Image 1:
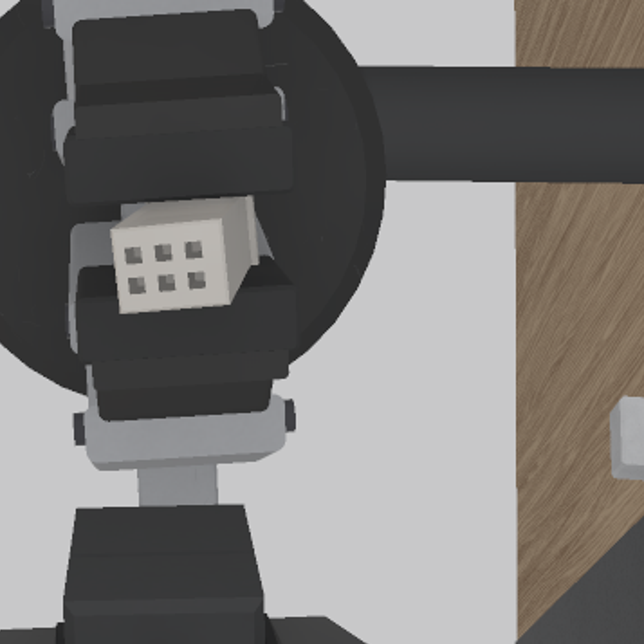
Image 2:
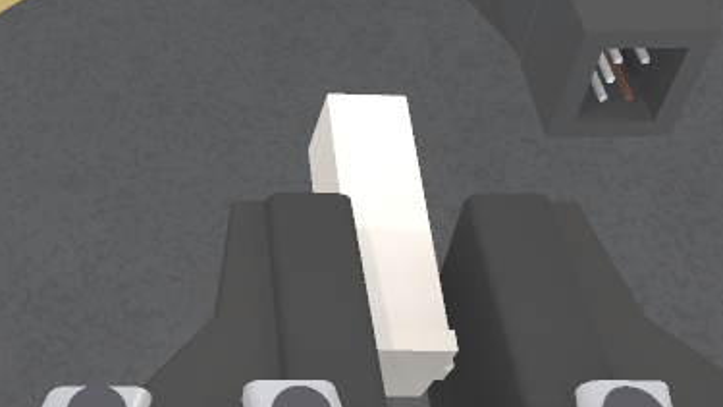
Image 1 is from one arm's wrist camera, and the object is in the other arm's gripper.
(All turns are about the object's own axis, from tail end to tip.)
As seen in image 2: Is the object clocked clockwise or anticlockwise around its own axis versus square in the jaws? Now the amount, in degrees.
clockwise, 3.3°
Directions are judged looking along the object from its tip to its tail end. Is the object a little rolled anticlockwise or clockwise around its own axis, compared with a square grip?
anticlockwise
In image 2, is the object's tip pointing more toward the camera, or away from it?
away
